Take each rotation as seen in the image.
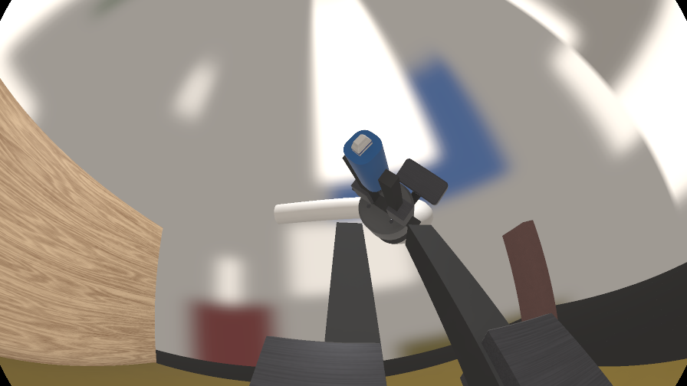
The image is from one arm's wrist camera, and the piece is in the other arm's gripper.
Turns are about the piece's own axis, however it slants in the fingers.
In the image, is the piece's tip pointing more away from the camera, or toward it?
Toward
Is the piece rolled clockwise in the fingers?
Yes
